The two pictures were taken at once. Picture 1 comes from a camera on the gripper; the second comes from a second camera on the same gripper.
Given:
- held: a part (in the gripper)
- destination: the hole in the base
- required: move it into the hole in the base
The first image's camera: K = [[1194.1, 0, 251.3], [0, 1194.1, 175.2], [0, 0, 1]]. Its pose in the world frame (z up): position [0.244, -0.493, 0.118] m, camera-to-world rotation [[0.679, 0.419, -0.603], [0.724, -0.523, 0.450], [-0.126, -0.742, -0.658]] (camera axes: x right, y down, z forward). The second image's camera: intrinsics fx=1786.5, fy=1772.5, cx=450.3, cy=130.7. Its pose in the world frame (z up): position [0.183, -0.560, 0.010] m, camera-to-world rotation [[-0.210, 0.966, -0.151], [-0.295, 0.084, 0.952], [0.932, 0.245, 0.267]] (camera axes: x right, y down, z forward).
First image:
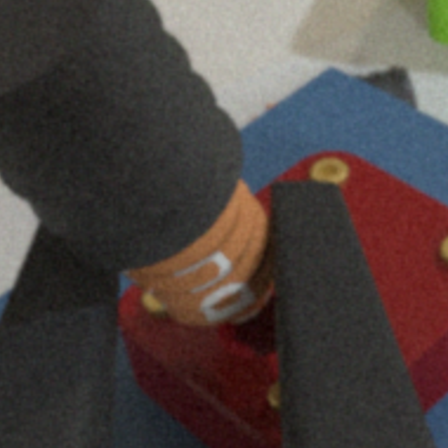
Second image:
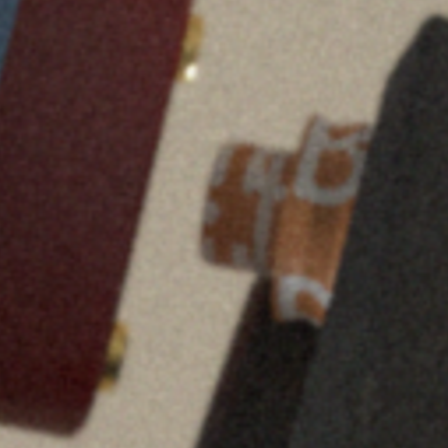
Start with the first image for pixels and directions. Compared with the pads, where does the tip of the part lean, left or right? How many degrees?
Right, 22°

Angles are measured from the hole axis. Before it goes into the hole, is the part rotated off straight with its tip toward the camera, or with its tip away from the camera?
It's rotated with its tip away from the camera.

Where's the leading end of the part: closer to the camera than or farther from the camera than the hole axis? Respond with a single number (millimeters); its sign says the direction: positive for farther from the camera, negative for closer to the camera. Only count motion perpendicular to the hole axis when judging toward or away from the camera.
0.5
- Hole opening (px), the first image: (256, 323)
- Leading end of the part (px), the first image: (237, 288)
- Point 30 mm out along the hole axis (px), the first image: (214, 102)
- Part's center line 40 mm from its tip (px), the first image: (38, 47)
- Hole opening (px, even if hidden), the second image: (128, 199)
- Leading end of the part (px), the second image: (215, 201)
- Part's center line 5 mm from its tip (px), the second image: (290, 215)
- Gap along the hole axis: 5.4 mm
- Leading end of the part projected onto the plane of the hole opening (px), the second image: (134, 182)
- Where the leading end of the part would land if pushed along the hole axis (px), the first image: (244, 322)
